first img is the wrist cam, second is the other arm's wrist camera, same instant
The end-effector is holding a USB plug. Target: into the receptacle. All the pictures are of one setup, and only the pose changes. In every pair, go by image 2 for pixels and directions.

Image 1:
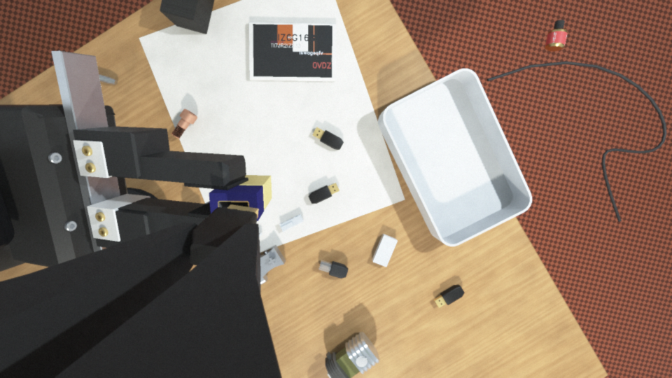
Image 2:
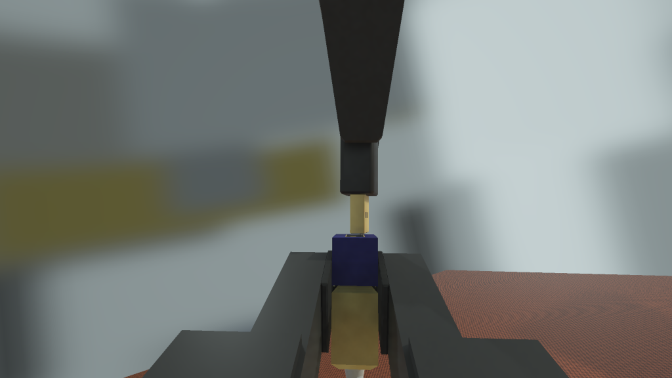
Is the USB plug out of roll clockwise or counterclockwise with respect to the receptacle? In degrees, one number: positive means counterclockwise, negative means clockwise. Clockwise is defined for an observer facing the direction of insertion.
-8
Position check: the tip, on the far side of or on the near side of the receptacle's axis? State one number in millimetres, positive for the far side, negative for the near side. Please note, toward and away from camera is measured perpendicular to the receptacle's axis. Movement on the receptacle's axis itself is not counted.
4.5
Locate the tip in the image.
(359, 232)

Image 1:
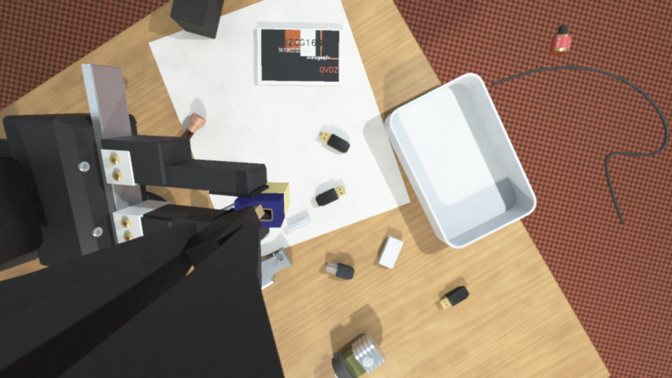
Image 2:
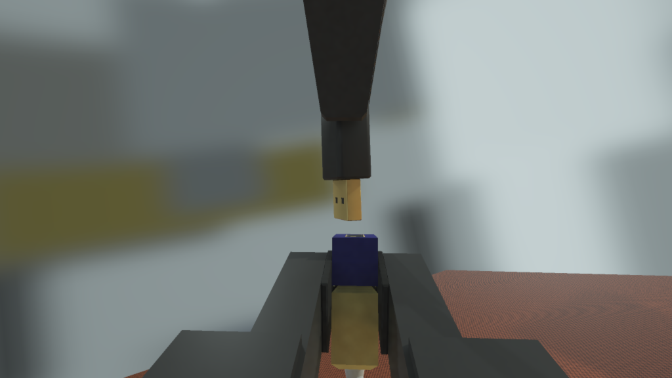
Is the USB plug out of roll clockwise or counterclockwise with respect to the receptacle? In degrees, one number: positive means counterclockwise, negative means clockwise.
22
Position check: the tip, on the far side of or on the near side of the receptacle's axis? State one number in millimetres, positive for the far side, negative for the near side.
-1.8
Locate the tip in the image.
(347, 219)

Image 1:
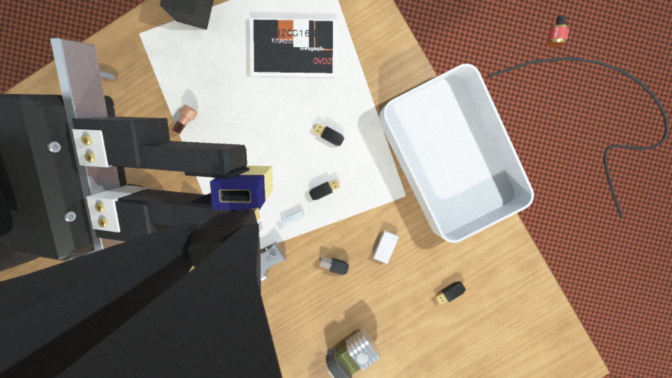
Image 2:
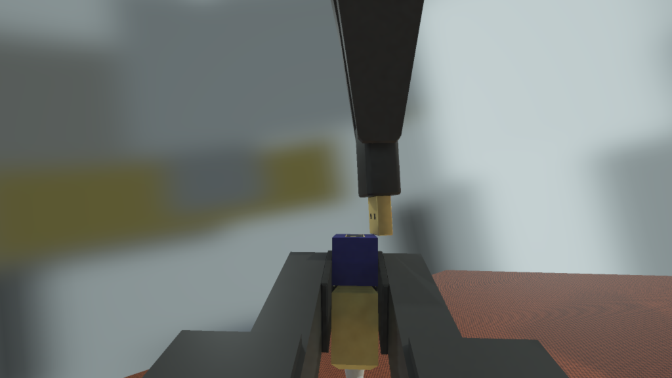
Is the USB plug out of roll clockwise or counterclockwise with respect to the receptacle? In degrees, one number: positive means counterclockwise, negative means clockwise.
10
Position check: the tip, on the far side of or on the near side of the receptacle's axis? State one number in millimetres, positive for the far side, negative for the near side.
4.5
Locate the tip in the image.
(380, 234)

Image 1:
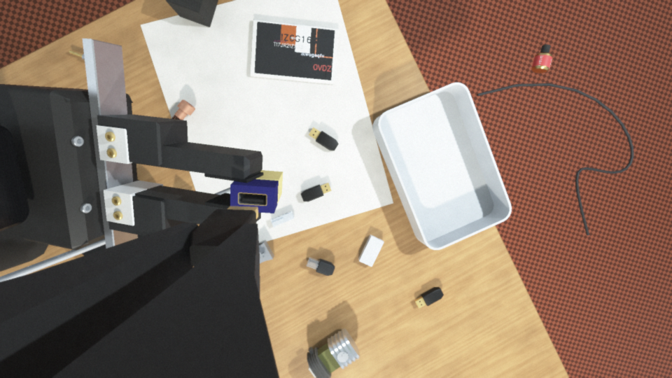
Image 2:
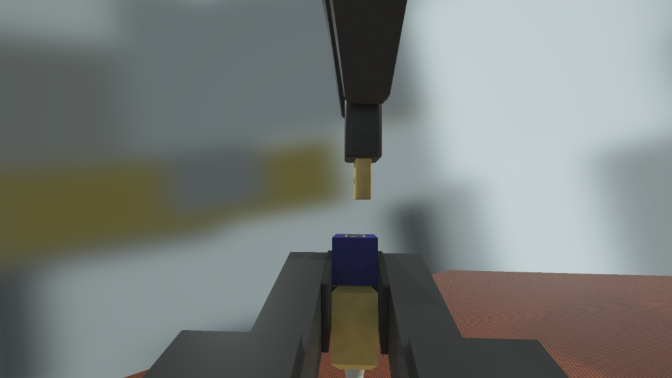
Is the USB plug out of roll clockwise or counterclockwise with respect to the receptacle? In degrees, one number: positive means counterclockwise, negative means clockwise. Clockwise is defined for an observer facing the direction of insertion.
3
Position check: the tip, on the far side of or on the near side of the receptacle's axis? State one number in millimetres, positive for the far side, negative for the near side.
-1.3
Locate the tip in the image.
(361, 199)

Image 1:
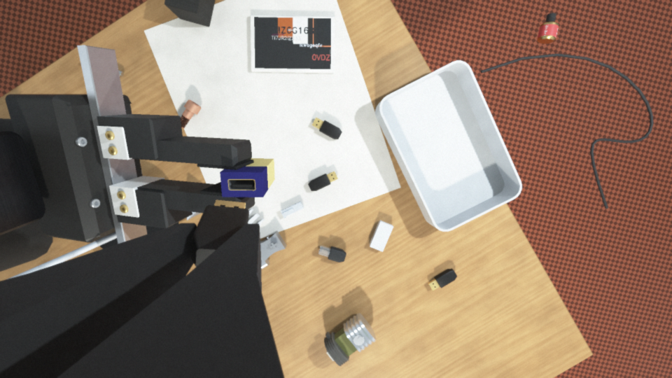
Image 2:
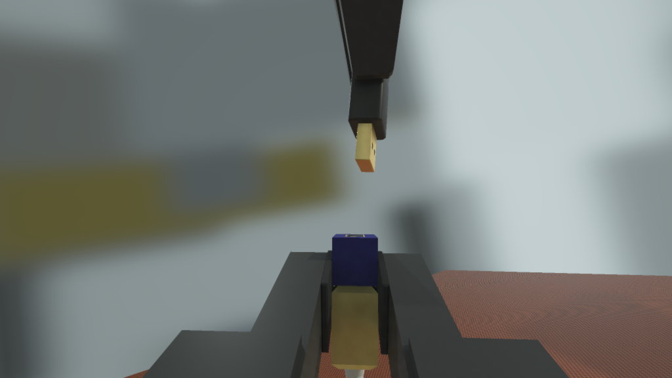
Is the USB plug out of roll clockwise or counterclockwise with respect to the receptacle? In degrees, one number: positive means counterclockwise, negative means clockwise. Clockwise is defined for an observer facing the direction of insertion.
-10
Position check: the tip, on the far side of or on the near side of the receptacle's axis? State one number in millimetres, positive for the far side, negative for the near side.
0.8
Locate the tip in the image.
(365, 166)
